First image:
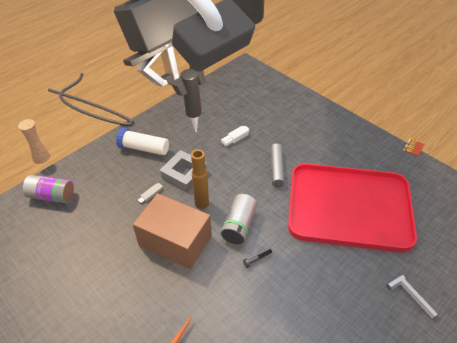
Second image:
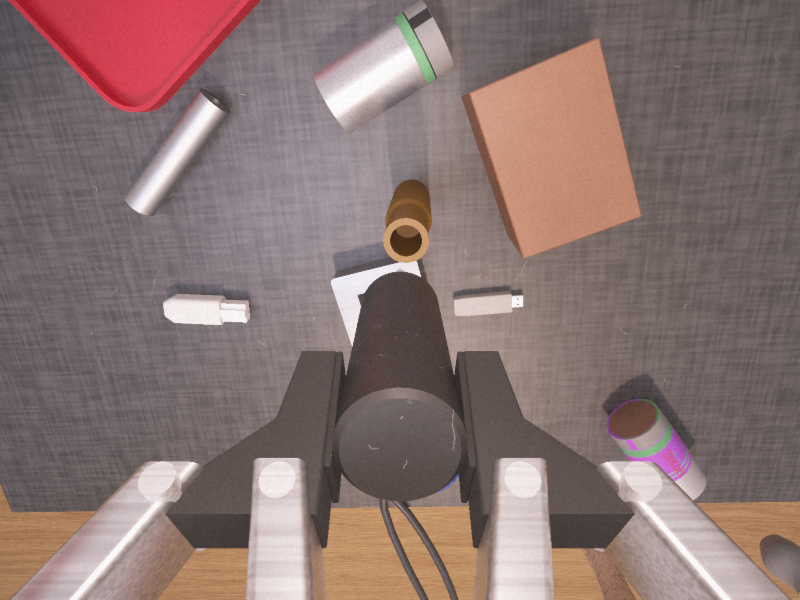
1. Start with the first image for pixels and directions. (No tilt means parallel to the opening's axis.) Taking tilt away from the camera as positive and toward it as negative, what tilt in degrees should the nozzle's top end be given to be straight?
+2°
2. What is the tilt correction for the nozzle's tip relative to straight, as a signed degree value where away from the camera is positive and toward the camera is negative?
-2°
